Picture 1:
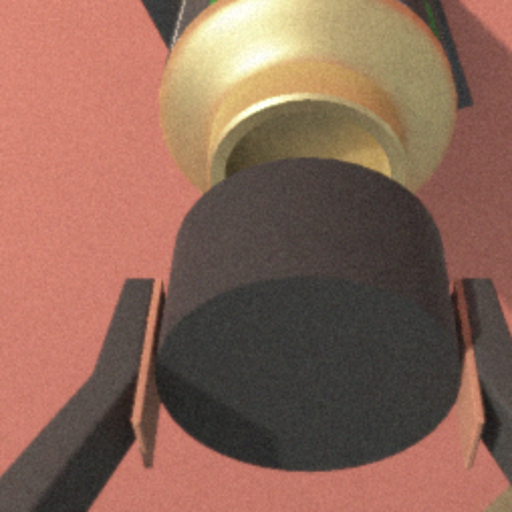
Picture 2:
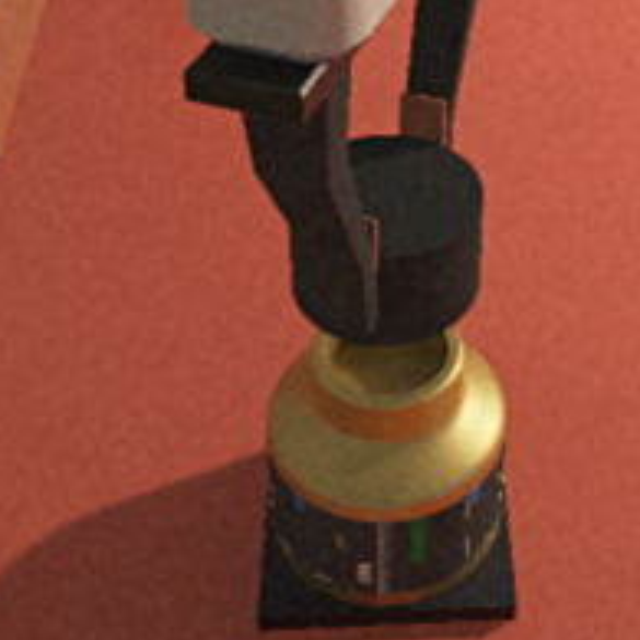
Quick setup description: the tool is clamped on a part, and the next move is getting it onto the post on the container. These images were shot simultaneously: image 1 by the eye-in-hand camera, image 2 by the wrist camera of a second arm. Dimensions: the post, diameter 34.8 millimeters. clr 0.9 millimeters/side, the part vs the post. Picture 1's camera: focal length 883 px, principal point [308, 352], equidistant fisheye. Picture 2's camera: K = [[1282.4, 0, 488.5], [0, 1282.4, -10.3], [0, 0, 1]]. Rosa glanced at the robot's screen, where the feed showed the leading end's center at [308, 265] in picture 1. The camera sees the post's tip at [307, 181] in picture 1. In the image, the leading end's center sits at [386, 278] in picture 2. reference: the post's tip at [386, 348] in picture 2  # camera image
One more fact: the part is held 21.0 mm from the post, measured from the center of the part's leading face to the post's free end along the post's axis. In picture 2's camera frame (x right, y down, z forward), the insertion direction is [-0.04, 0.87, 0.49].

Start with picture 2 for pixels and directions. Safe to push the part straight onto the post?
Yes. It's lined up and straight, so slide it straight on.
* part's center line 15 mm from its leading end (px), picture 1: [308, 338]
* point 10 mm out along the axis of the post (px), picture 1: [307, 219]
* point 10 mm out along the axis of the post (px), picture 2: [386, 315]
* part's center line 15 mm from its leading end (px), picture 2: [385, 225]
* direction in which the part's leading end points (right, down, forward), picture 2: [-0.04, 0.87, 0.49]
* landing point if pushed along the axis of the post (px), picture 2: [386, 348]
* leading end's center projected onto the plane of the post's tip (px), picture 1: [308, 181]
